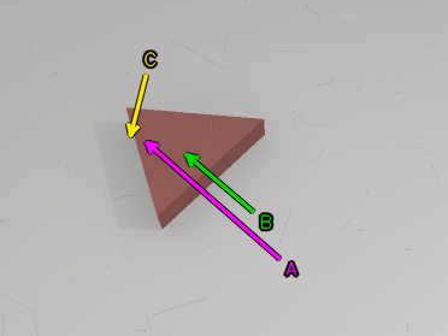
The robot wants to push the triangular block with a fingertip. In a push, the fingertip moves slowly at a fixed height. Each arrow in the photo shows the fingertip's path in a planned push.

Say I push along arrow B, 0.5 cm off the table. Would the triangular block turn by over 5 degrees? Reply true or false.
false
